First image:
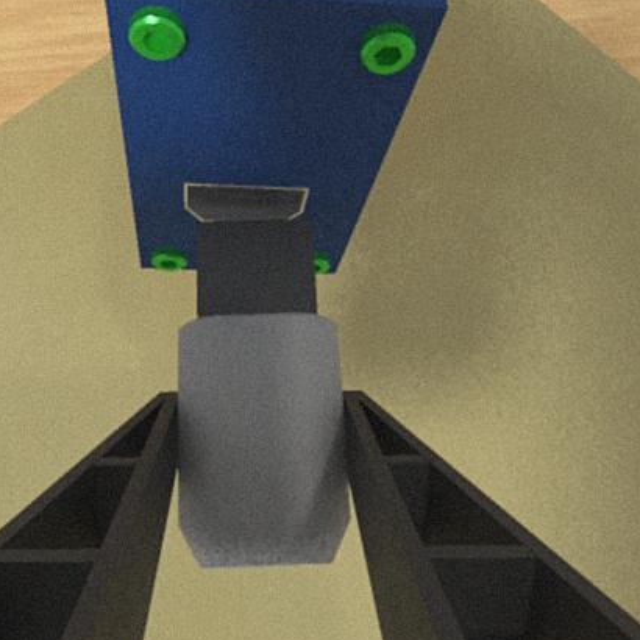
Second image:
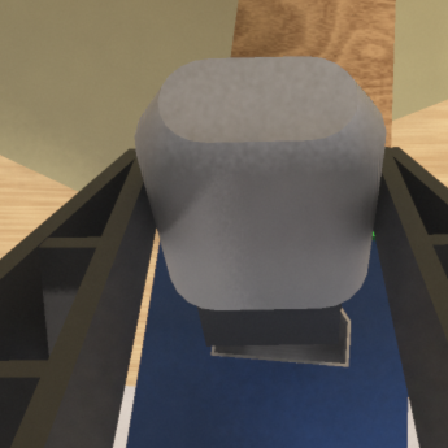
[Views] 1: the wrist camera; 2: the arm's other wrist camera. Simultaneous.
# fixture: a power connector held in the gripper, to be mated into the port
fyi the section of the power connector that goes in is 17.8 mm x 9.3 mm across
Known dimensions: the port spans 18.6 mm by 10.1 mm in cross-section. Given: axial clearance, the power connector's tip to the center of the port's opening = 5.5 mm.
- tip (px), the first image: (254, 233)
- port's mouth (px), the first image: (244, 205)
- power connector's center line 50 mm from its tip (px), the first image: (265, 555)
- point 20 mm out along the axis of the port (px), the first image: (246, 318)
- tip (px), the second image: (271, 313)
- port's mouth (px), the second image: (282, 323)
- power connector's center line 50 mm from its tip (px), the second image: (258, 107)
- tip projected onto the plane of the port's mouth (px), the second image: (272, 326)
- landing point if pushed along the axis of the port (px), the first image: (253, 203)

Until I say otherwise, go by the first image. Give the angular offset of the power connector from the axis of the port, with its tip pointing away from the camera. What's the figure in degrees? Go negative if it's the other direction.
-2.5

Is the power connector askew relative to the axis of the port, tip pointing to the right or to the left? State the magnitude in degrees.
left, 0.8 deg

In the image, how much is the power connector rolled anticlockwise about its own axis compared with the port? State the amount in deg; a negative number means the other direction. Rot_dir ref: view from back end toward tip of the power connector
5.8

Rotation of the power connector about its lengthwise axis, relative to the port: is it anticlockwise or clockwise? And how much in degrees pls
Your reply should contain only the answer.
anticlockwise, 5.8 deg

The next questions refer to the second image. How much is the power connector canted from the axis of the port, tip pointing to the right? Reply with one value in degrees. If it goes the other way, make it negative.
0.7

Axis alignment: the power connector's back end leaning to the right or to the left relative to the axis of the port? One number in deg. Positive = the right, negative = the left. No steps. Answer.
-0.7
